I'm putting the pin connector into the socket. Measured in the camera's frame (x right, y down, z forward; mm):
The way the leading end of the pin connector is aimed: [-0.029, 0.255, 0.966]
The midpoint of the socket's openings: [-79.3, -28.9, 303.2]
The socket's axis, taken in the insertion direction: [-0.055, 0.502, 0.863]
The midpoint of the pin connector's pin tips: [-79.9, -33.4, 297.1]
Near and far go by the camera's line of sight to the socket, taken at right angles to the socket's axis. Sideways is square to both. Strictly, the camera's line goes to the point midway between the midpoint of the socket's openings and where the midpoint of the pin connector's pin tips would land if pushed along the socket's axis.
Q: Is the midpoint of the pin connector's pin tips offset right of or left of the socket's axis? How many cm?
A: Left, 0.07 cm
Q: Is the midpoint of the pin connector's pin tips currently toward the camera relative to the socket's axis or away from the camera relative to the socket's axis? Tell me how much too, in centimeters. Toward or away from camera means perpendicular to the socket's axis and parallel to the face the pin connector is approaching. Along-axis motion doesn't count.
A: Away, 0.11 cm
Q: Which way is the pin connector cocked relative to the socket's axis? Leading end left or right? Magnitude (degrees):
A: Right, 7°
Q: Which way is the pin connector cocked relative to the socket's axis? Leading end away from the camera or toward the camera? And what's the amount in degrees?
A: Away, 14°
